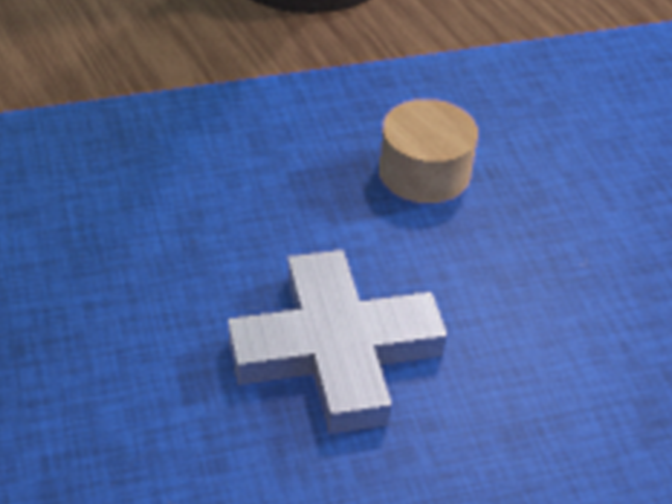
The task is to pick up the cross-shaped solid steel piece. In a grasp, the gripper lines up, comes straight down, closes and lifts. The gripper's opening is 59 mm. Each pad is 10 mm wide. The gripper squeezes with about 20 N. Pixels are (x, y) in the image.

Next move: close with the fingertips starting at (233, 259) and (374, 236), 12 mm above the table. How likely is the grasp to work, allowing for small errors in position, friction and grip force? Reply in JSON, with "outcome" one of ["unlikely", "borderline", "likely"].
{"outcome": "unlikely"}
